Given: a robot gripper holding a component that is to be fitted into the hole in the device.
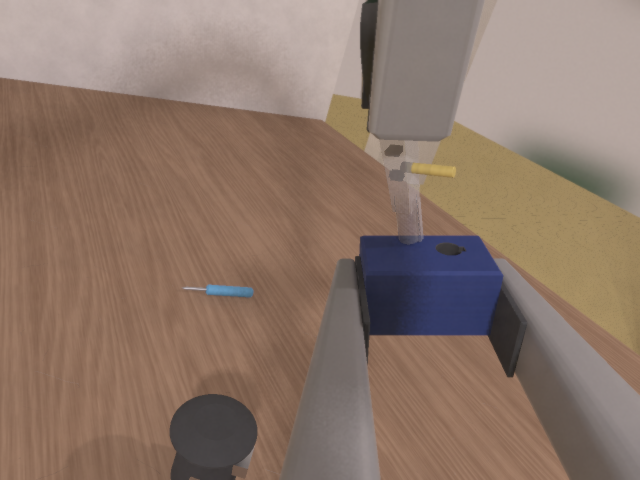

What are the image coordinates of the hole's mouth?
(448, 248)
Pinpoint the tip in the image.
(409, 238)
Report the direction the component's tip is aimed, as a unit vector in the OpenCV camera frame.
[0.19, 0.79, 0.59]
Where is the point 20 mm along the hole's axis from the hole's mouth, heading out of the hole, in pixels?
(459, 180)
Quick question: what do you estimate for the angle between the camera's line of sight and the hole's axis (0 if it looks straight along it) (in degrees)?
61
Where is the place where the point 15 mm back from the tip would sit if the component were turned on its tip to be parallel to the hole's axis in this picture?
(414, 188)
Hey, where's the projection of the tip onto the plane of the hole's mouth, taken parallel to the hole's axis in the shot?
(409, 240)
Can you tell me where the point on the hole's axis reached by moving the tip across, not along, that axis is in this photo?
(449, 246)
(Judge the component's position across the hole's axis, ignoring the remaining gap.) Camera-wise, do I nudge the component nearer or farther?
nearer
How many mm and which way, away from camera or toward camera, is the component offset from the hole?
2.0 mm away from the camera.
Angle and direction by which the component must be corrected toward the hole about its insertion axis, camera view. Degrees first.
32° counterclockwise
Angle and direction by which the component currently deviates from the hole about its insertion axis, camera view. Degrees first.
32° clockwise
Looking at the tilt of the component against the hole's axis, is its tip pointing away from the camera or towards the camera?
away
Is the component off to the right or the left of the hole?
It's off to the left.
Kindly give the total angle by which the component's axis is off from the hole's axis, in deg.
13
